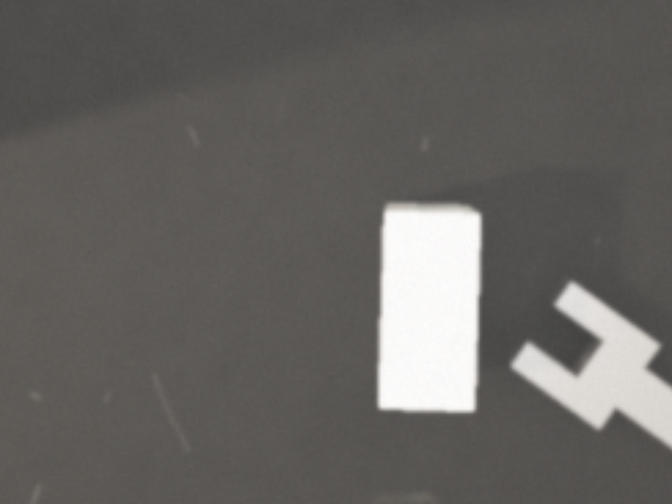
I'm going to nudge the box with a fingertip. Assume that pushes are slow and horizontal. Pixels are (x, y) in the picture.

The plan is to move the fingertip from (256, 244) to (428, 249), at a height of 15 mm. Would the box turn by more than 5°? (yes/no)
yes
